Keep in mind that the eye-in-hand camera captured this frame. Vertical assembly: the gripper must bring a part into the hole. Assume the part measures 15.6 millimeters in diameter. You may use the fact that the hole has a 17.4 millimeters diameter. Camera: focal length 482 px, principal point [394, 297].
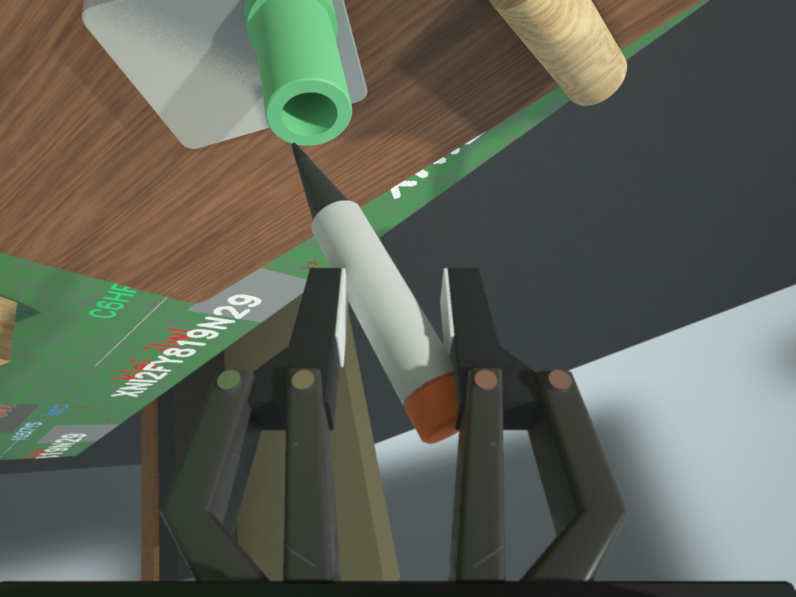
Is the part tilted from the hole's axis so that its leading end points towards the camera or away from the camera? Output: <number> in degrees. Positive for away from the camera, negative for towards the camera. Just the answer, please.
6
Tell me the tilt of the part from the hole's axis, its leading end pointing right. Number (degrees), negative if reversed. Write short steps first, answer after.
Leading end at [293, 144]
50 mm back along its center line: [357, 257]
If it were straight, that would be at [316, 278]
The difference has a component of 43.9 px right
At about 3.6 px/mm, that's 43.9 / 3.6 = 12.2 mm
Its back end leans asin(12.2 / 50) = 14° that way, so its leading end points left
Answer: -14
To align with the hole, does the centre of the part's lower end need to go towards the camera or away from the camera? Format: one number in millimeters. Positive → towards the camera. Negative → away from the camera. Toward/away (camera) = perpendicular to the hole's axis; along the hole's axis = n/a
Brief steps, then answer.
Leading end at [293, 144], hole at [309, 115]
Gap along the axis ≈ 1.8 mm
Pushed straight in, it lands at [292, 140]
Its miss has a component of 22.7 px away from the camera
Scale that way ≈ 2.39 px/mm
Offset = 22.7 / 2.39 = 9.5 mm
Answer: 9.5
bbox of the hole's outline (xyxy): [281, 92, 337, 136]
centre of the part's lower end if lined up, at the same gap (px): [310, 119]
